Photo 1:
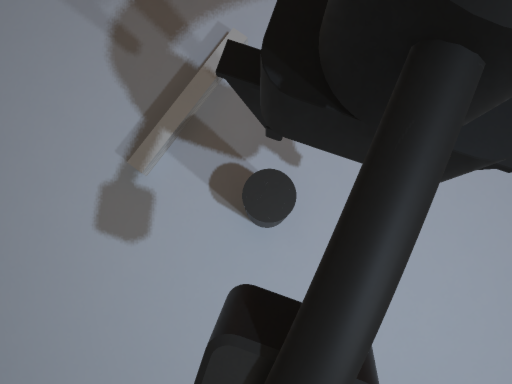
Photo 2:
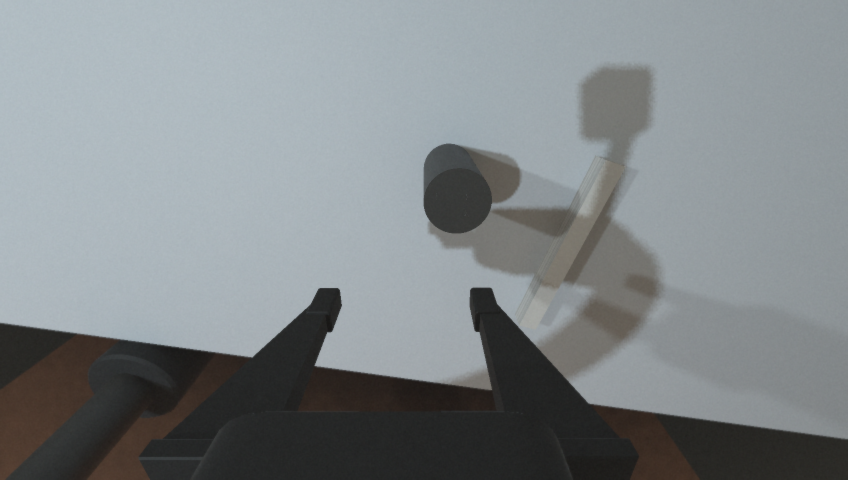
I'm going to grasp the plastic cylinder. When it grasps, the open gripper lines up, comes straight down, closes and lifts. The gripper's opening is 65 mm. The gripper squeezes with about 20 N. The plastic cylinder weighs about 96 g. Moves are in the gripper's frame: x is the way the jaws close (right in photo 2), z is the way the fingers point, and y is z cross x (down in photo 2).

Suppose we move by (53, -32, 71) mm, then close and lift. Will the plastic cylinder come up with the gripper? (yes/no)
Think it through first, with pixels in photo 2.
Open fingertips: (440, 194) and (540, 194)
Their height above the table: 60 mm
Way in: a finger hits the plastic cylinder at (424, 211).
Answer: no

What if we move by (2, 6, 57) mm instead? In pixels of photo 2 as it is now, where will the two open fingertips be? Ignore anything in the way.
(363, 256) and (461, 255)

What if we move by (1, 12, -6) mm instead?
(343, 323) and (472, 323)

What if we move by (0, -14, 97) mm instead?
(367, 208) and (454, 207)

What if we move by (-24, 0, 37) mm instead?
(314, 262) and (421, 262)

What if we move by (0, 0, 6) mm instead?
(343, 291) and (468, 290)

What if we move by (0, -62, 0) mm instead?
(325, 175) and (477, 175)

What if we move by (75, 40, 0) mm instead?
(483, 357) and (600, 357)

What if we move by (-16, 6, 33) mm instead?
(328, 273) and (436, 273)
